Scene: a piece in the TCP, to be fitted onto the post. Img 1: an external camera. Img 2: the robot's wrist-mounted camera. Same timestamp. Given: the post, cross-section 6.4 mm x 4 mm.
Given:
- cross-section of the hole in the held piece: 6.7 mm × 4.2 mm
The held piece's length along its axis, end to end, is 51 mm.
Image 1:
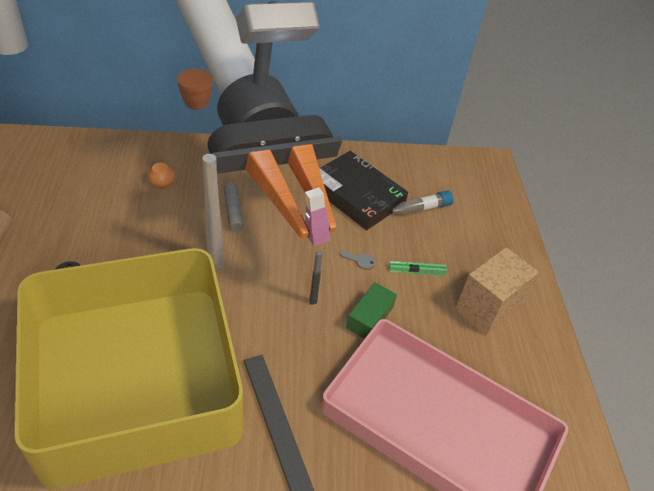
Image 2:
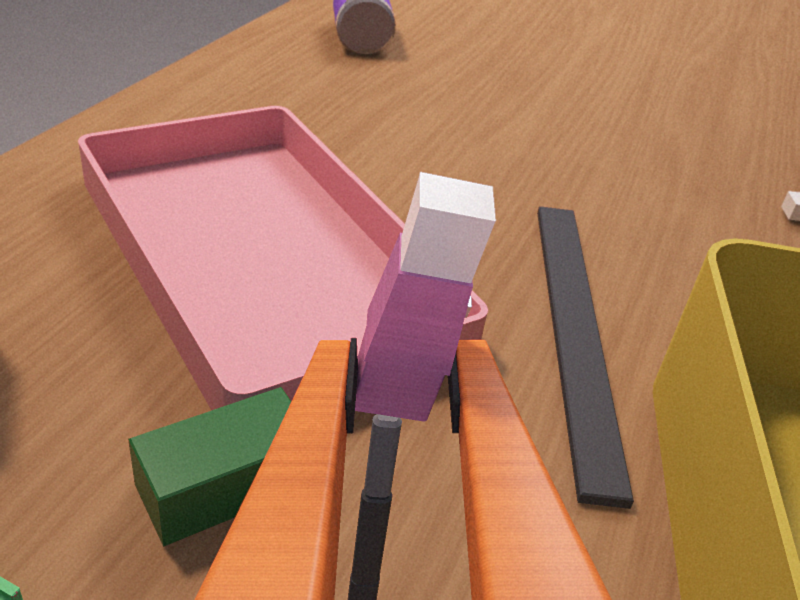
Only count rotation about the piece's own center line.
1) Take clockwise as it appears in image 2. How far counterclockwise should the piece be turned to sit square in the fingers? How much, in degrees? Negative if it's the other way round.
1
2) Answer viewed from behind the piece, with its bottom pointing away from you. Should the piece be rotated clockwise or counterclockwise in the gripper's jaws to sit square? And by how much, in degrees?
Counterclockwise, 1°
